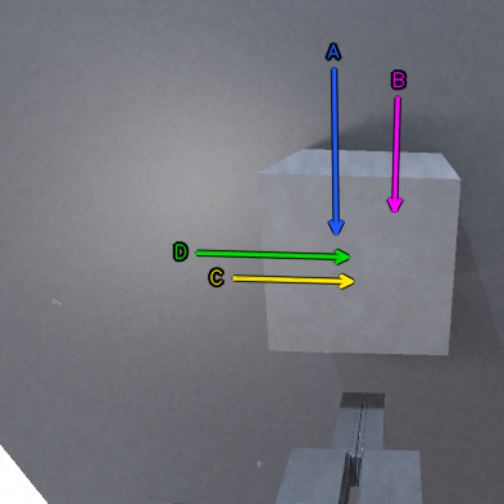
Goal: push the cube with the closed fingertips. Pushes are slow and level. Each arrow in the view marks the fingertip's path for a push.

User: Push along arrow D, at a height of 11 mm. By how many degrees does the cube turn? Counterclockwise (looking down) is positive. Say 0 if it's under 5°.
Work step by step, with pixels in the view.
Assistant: The push goes from [197, 252] to [347, 257].
In the view, it goes mostly right.
The center of mass is at [366, 239]. Projected to the push's height, it's at [369, 225].
The push's line passes below the center of mass.
Pushing right, below the center of mass, turns it counterclockwise.
Answer: 14
